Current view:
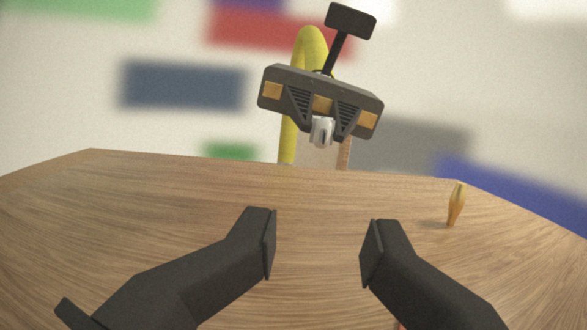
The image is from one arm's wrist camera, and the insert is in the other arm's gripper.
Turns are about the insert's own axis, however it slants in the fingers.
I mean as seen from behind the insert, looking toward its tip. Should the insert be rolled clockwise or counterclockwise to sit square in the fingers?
Counterclockwise
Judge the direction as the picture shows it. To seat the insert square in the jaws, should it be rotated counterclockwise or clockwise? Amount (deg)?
Clockwise, 10°
